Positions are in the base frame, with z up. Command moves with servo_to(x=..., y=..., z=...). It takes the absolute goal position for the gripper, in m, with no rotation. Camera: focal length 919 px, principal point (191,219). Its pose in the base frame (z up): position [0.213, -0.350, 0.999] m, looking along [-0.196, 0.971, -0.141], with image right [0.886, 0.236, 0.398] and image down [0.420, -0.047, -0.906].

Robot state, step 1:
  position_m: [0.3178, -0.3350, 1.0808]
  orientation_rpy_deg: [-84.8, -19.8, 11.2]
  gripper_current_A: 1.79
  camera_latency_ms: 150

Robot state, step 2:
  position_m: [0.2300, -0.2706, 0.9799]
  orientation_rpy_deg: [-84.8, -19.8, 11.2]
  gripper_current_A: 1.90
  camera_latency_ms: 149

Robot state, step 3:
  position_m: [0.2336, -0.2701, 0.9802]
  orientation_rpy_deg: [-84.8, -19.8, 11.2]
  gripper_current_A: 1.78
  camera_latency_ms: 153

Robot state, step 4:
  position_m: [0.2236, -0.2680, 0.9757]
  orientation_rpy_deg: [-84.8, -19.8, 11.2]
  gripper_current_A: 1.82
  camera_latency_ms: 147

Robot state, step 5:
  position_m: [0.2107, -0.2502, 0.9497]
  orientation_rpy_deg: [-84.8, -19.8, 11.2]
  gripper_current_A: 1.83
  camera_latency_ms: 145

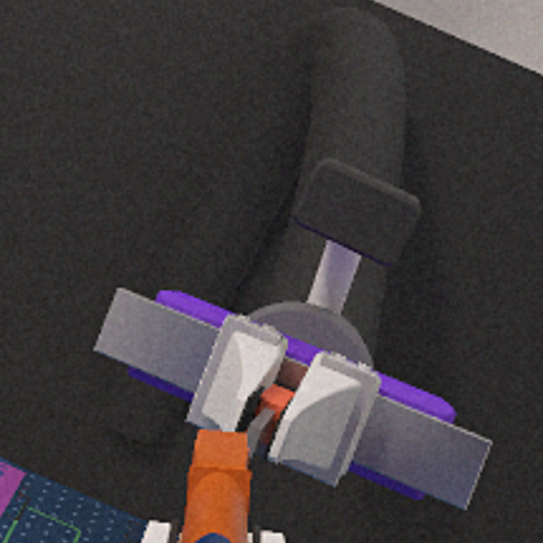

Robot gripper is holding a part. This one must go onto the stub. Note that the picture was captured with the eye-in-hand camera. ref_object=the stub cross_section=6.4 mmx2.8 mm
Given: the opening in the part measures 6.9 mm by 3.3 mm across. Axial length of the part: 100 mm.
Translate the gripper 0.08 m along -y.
servo_to(x=0.2107, y=-0.3302, z=0.9497)
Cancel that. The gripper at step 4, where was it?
[0.2236, -0.2680, 0.9757]
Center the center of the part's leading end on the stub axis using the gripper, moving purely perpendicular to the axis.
servo_to(x=0.2122, y=-0.2502, z=0.9499)
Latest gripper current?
1.83 A
